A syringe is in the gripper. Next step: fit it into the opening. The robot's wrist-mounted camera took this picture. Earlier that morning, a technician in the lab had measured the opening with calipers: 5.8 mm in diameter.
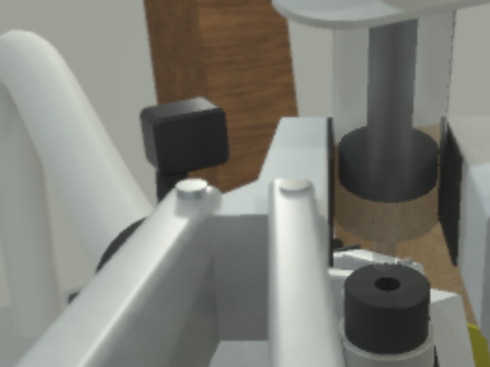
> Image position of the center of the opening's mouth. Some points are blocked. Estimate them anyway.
[387, 284]

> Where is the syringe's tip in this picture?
[384, 264]

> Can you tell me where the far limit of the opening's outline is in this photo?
[387, 277]

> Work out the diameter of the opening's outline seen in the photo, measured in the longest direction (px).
26 px

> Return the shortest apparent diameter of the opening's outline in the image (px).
14 px

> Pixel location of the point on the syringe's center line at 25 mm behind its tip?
[388, 163]

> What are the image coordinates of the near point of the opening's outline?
[387, 291]

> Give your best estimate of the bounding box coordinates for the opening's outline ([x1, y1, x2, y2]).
[374, 277, 400, 291]

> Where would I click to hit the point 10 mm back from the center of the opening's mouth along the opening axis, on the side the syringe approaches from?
[388, 244]

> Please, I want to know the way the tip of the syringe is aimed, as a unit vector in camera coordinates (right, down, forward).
[0.00, 0.85, 0.52]

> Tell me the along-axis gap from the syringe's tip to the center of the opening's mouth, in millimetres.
8.4 mm

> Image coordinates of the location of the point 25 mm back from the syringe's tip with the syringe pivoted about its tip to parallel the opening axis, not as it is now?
[386, 155]

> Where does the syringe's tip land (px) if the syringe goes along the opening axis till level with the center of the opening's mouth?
[383, 299]

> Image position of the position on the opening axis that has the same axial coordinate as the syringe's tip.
[388, 250]

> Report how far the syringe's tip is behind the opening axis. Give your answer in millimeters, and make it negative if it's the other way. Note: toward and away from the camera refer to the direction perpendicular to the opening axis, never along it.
-6.1

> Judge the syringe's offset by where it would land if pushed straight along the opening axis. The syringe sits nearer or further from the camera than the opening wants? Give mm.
Nearer, 6.1 mm.

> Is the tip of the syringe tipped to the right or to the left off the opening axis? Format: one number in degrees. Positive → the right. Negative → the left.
-1

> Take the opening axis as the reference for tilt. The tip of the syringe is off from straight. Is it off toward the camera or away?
away

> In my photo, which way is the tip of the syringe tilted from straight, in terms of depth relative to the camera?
Away from the camera
